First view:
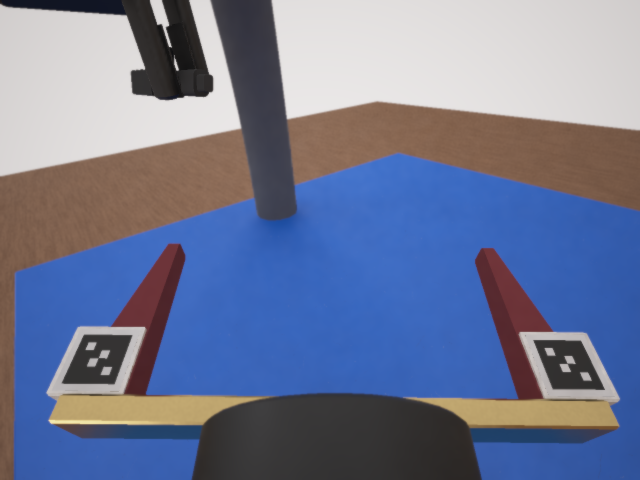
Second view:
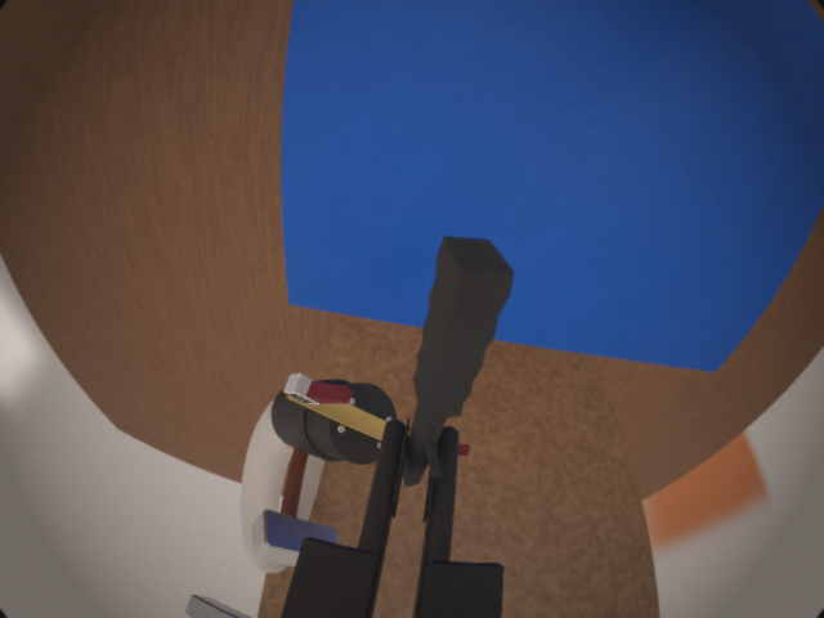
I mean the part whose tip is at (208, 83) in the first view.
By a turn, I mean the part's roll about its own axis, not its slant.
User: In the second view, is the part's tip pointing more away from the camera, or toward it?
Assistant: Away
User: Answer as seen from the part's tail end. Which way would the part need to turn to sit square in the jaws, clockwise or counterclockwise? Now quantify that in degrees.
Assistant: 17° clockwise
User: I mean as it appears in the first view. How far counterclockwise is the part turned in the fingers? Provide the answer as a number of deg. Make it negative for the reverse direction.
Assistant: -17
